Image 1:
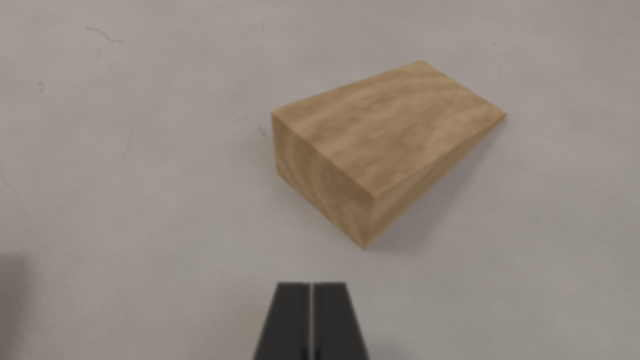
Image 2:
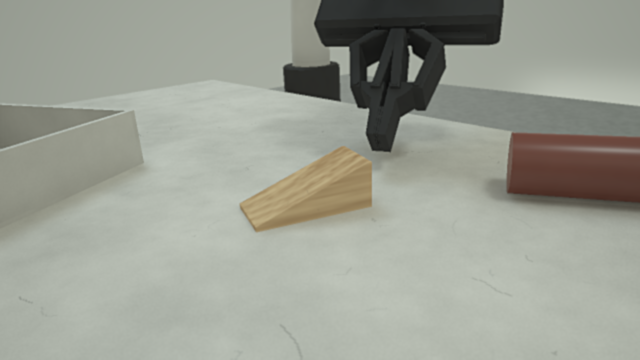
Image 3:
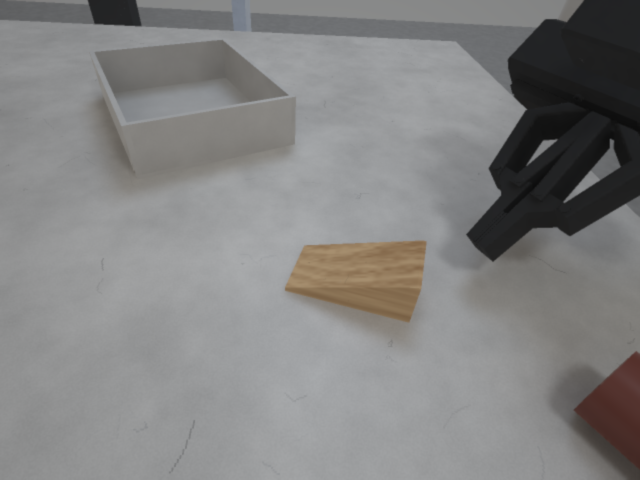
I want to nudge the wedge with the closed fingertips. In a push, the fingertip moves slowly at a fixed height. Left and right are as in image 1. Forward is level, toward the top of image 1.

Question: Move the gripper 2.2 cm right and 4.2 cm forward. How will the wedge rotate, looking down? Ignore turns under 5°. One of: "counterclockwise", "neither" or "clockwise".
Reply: counterclockwise
